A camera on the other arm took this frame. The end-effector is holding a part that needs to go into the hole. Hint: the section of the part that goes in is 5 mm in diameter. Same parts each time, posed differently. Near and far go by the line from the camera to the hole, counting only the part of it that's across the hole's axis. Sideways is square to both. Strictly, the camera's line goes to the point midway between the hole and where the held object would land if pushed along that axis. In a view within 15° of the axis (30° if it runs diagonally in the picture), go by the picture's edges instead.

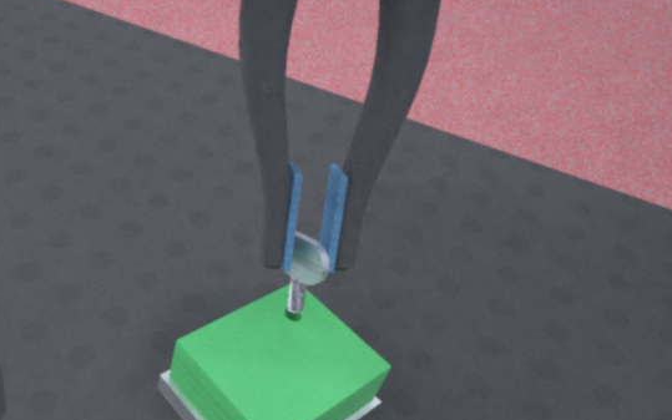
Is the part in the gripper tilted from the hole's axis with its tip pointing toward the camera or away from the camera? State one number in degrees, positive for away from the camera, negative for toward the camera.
-14

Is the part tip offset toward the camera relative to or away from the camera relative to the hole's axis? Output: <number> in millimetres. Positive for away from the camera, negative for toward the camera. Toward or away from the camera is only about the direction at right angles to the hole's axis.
-4.3
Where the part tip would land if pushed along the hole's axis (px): [290, 323]

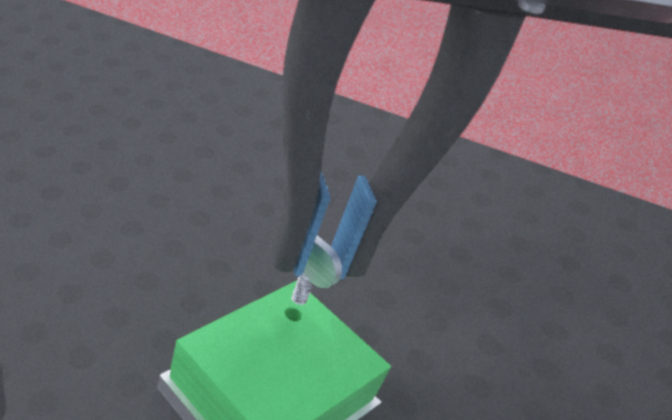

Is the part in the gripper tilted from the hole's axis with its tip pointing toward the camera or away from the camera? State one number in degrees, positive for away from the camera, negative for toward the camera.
0

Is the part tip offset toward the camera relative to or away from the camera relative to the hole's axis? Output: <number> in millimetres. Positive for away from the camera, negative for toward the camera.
0.0
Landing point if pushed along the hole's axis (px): [293, 314]

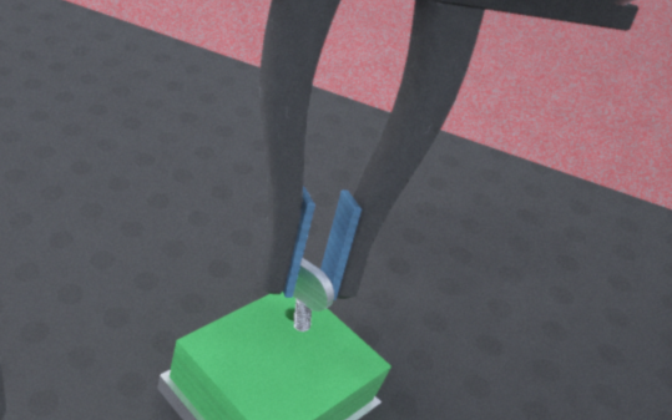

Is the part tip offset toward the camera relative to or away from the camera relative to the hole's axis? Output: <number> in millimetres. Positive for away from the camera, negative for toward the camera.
-8.2
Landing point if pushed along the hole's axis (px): [298, 336]

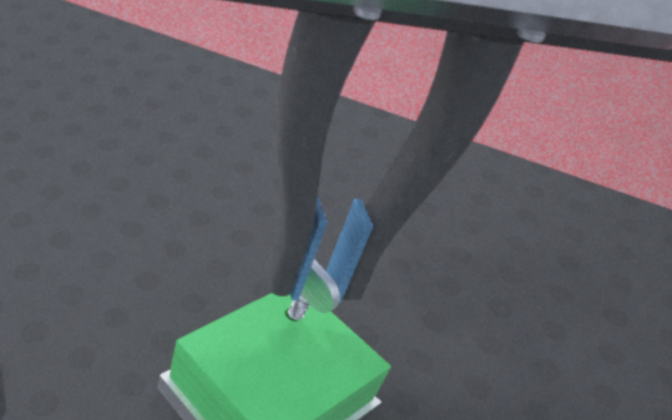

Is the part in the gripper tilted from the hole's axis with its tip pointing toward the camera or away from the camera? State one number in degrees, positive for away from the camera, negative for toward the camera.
11

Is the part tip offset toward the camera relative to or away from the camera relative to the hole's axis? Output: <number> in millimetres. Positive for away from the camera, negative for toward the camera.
-3.1
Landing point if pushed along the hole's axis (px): [293, 321]

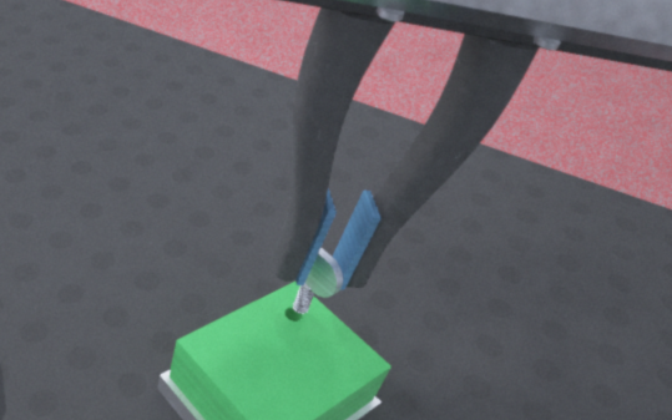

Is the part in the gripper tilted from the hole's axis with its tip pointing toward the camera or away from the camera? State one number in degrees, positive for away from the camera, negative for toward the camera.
0

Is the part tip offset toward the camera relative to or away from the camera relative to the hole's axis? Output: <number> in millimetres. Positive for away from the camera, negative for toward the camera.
0.9
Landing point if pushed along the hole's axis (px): [298, 313]

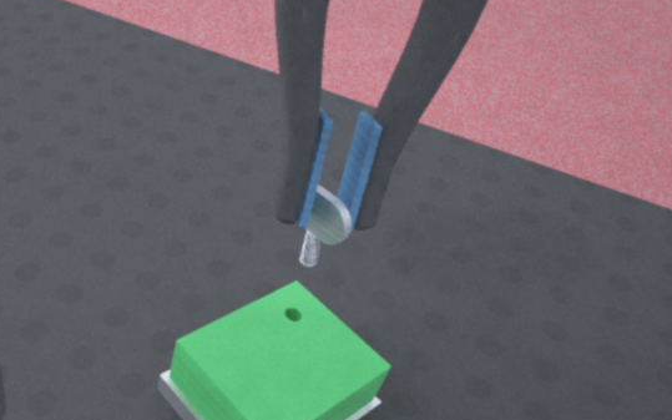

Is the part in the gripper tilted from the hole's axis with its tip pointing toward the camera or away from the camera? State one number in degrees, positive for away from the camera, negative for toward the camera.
1

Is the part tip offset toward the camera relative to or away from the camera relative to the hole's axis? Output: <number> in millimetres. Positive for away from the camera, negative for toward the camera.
-5.8
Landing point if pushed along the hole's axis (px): [284, 324]

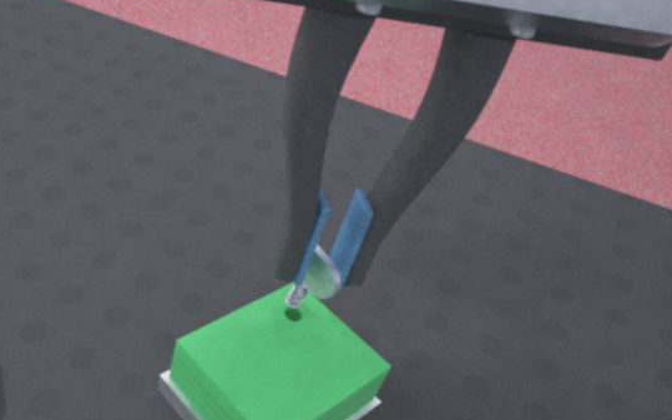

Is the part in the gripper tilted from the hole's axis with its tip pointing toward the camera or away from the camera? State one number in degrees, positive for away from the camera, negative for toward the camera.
4

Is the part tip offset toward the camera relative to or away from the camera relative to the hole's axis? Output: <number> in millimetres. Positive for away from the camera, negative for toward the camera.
4.1
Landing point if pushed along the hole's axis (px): [291, 303]
